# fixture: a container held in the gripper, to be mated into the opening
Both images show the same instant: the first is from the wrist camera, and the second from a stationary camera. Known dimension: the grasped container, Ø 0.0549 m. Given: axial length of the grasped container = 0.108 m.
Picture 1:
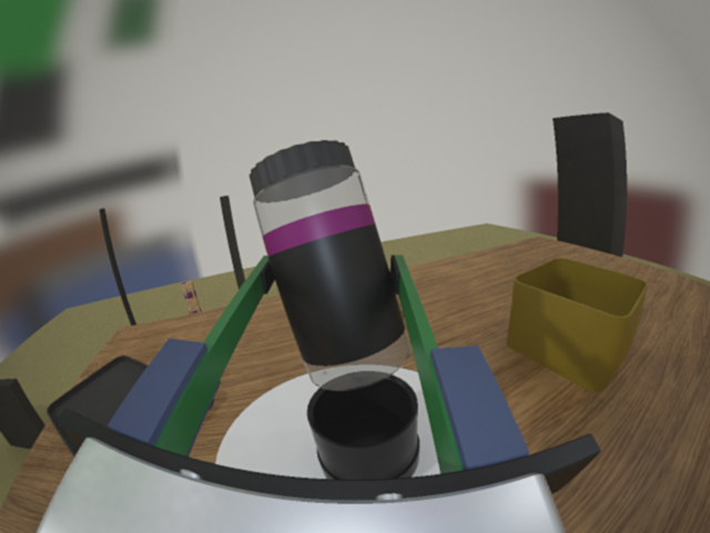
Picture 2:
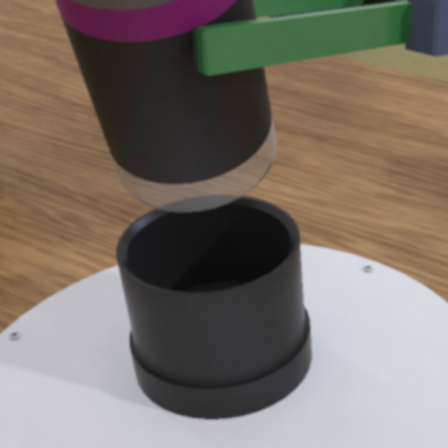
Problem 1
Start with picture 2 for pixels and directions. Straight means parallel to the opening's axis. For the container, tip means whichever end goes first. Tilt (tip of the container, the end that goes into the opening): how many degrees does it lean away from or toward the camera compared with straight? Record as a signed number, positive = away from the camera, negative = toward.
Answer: 15°
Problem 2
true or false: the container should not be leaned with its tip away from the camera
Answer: true
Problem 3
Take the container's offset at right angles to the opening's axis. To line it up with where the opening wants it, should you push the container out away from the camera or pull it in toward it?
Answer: Pull in
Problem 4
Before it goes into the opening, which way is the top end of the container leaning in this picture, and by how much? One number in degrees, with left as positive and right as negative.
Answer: 5°
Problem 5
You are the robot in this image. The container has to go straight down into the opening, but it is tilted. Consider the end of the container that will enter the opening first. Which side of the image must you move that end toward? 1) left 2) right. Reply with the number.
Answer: 1
